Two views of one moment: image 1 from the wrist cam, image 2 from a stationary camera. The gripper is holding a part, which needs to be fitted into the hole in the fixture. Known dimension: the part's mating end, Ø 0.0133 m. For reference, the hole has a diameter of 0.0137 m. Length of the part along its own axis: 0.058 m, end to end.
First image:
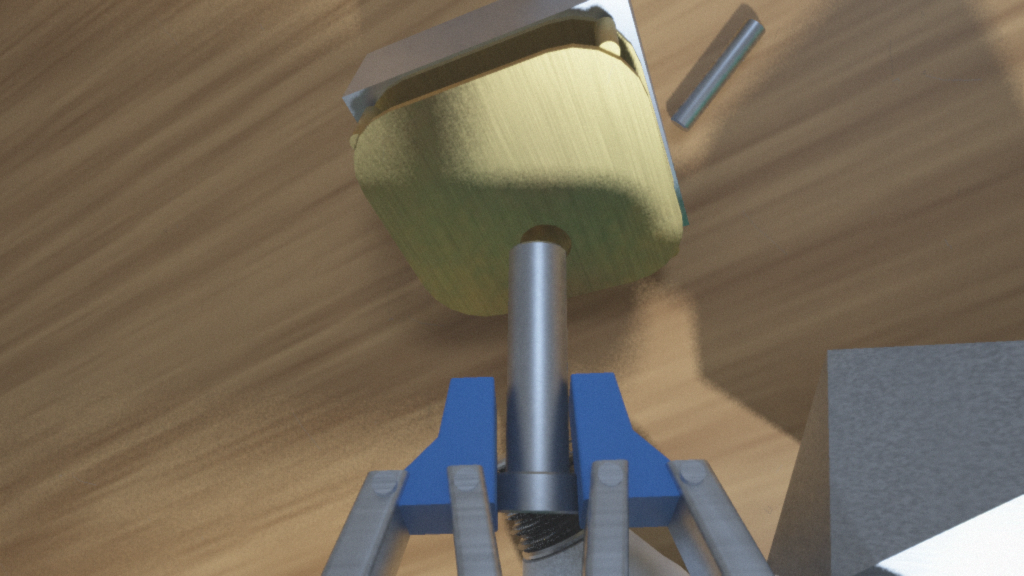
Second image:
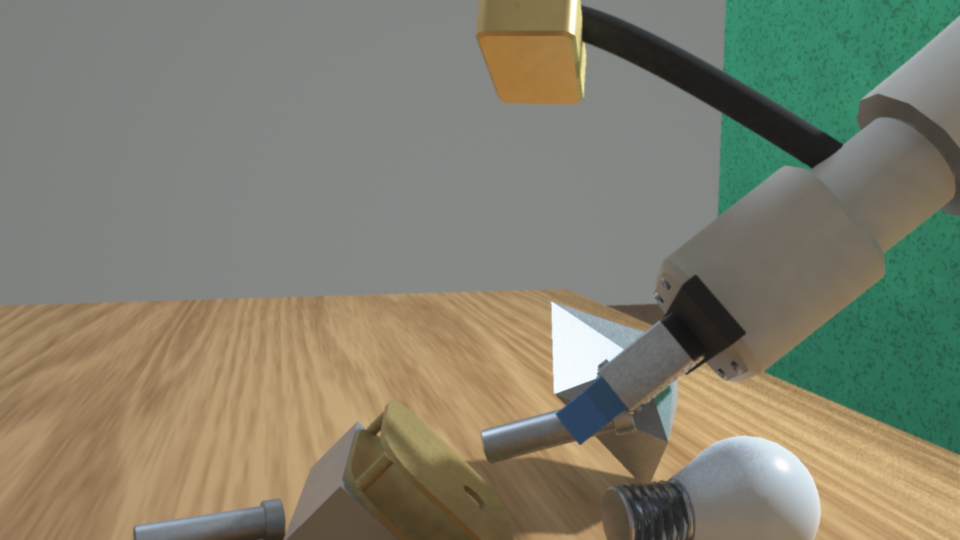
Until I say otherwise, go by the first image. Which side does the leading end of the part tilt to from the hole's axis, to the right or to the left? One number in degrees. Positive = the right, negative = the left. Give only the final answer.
-2

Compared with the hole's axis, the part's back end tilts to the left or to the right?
right

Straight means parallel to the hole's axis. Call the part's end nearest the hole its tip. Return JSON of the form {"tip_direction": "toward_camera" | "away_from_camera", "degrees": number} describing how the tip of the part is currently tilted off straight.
{"tip_direction": "toward_camera", "degrees": 29}

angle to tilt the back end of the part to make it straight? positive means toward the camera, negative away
+29°

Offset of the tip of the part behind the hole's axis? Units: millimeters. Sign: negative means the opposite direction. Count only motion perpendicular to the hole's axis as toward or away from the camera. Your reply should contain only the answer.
-11.4

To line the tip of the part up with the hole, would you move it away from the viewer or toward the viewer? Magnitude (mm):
11.4 mm away
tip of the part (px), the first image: (537, 250)
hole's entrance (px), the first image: (545, 245)
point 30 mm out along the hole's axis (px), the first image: (542, 325)
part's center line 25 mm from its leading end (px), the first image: (537, 355)
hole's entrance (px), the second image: (476, 498)
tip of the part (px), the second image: (485, 447)
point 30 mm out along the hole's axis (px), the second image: (530, 444)
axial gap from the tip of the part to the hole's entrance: 16.7 mm
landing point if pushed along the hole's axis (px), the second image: (455, 477)
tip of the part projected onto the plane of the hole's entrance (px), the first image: (539, 209)
